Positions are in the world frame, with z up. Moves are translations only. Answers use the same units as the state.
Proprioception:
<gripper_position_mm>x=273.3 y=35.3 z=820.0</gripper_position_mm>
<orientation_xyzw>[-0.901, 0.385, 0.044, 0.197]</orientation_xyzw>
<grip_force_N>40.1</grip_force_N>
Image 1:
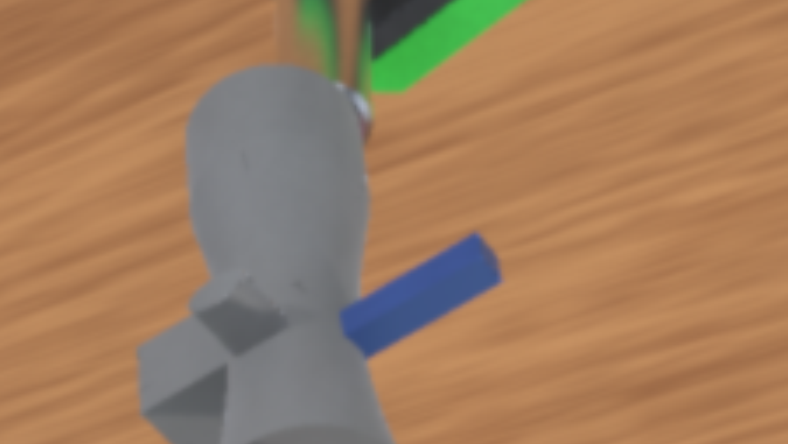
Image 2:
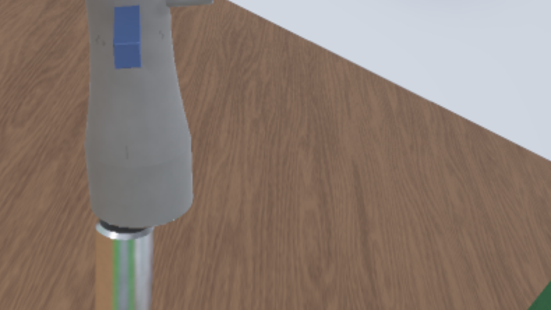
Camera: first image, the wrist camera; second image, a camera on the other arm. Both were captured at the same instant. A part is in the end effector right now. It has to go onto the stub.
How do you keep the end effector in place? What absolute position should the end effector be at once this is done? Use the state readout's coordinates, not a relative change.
x=273.3 y=35.3 z=820.0
